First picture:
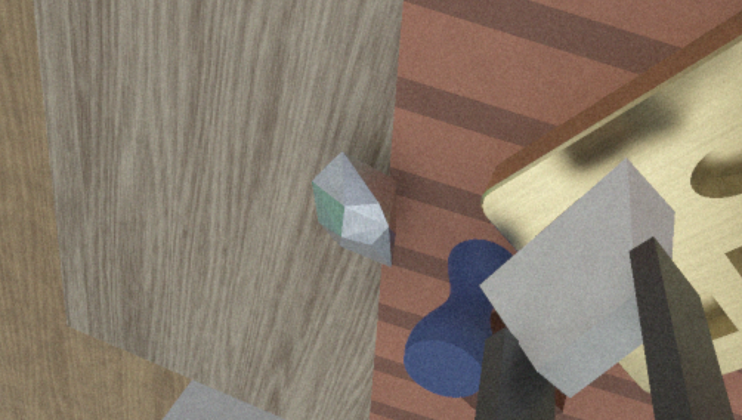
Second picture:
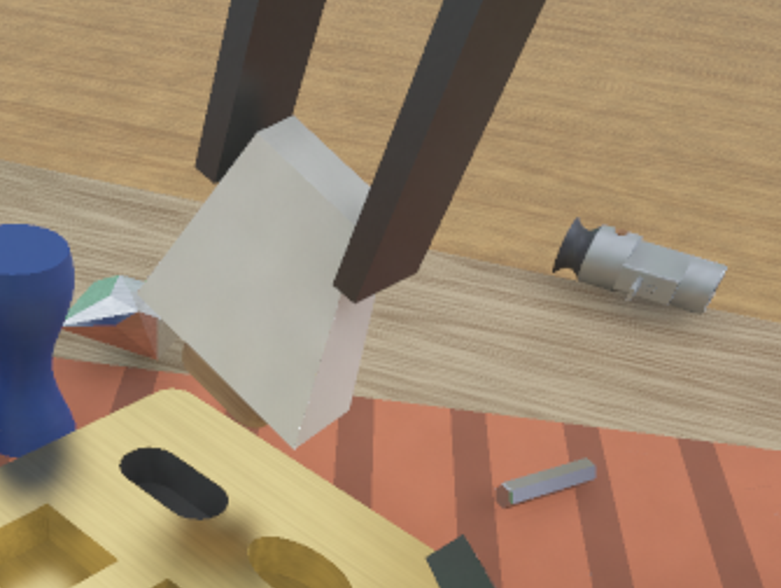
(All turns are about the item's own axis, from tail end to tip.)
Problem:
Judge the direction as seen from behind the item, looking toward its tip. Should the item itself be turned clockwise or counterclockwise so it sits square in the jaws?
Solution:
clockwise
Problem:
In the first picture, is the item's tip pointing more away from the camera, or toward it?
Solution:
away
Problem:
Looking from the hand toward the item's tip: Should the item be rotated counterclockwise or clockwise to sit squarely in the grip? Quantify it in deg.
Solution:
clockwise, 5°
